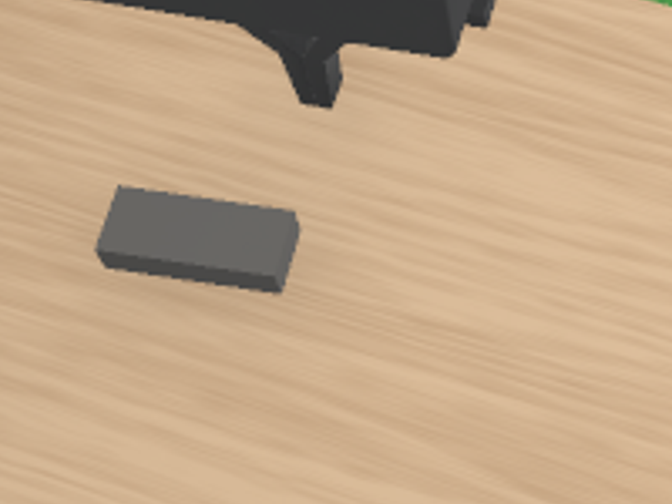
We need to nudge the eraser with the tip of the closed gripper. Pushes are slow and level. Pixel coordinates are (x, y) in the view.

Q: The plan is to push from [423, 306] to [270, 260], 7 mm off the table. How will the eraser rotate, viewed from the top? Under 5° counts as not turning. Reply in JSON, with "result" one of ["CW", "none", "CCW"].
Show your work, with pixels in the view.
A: In the view, it goes mostly left.
The center of mass is at [199, 239].
The push's line passes through the center of mass.
Pushing left, through the center of mass, slides it with almost no turn.
Answer: {"result": "none"}
